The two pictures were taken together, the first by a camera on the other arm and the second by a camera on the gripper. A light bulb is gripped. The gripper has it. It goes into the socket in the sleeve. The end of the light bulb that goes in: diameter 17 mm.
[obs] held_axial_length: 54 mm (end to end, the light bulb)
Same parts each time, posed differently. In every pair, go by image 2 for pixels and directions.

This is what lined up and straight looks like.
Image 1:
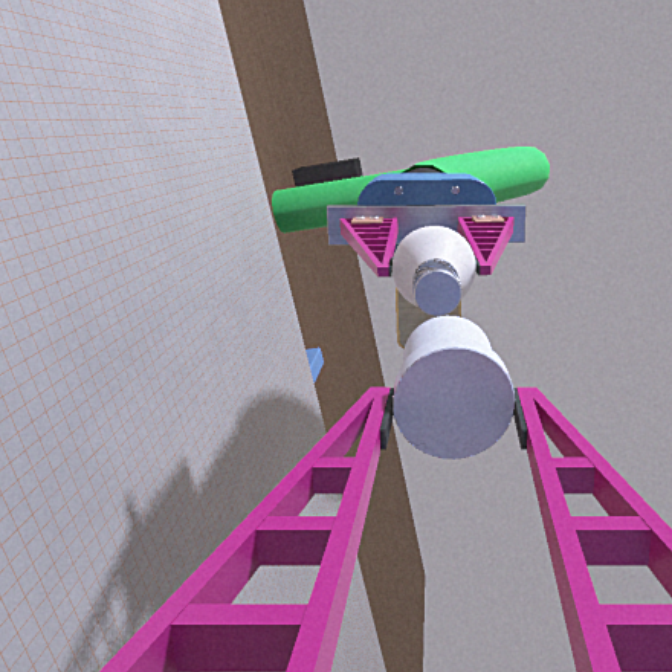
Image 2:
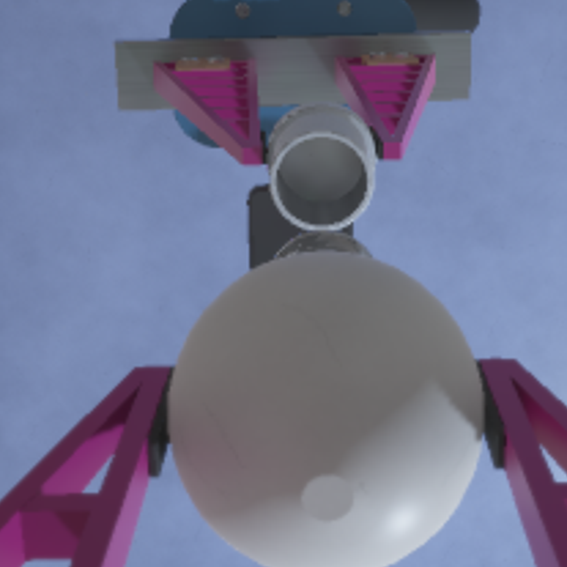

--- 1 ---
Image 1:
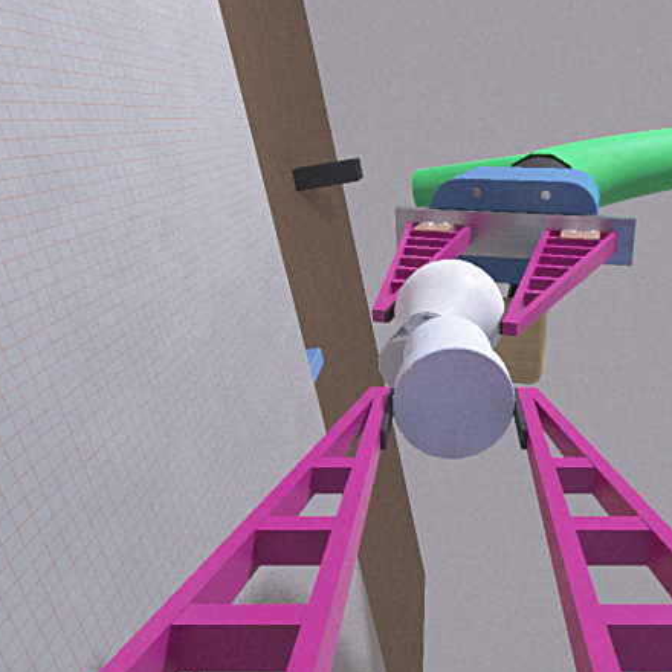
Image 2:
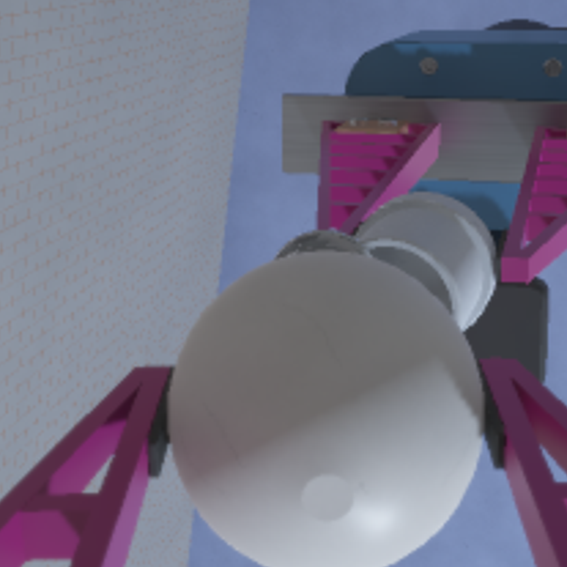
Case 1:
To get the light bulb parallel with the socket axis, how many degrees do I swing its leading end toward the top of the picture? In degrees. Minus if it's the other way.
-3
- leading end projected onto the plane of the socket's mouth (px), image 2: [329, 276]

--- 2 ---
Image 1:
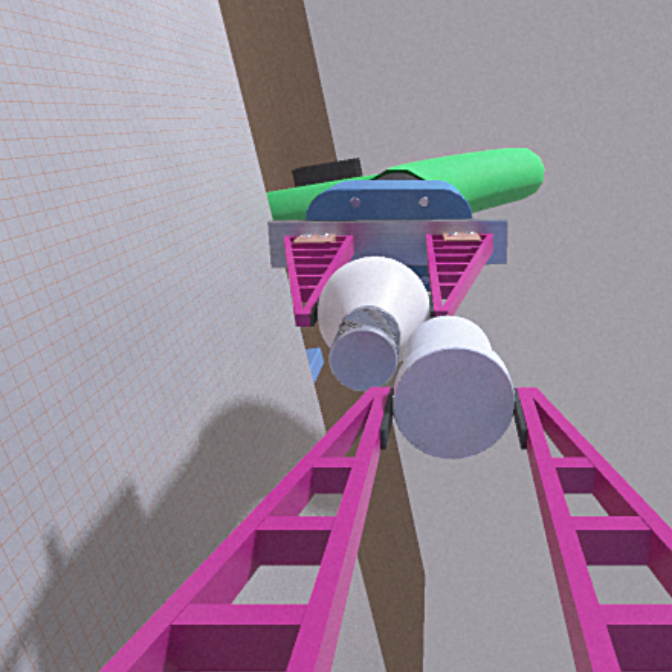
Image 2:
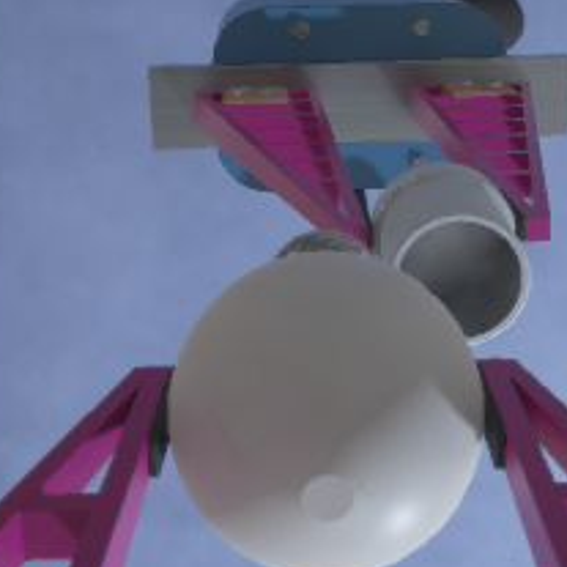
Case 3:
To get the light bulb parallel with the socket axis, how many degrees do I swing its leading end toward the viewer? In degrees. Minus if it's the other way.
0
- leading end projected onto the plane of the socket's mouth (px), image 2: [323, 279]
